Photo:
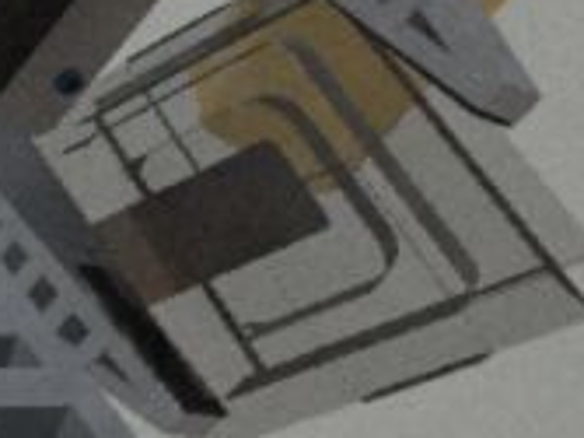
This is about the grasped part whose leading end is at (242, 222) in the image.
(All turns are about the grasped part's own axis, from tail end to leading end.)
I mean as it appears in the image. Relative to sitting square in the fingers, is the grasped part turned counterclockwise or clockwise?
clockwise
